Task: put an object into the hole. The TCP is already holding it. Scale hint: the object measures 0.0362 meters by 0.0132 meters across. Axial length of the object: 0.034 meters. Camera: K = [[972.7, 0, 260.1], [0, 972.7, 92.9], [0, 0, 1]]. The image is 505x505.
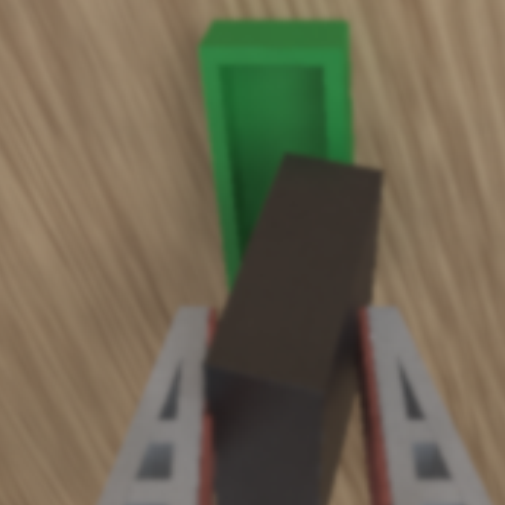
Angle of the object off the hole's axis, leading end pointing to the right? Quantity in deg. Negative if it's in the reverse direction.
4
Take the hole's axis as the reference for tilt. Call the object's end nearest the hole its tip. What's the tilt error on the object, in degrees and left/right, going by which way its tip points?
4° right
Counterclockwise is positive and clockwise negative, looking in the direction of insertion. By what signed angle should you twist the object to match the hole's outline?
+6°
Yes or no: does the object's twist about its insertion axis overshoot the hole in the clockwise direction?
Yes
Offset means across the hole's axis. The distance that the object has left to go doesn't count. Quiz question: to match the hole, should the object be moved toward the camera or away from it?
Toward it
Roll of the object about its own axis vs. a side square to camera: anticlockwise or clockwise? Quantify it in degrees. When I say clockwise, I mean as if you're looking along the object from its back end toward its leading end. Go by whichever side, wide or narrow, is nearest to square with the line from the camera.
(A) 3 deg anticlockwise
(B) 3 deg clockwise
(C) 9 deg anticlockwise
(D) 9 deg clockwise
C
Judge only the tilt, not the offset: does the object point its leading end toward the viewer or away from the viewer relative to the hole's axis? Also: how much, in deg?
11 deg toward
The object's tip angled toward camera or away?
toward
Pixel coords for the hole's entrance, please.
[280, 181]
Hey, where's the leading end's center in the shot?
[330, 253]
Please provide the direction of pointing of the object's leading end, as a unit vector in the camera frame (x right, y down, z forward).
[0.28, -0.62, 0.74]
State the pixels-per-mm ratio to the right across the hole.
7.0
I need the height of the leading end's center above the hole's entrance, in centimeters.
0.41
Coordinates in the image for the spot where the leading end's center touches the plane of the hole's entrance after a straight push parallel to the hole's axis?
[333, 235]
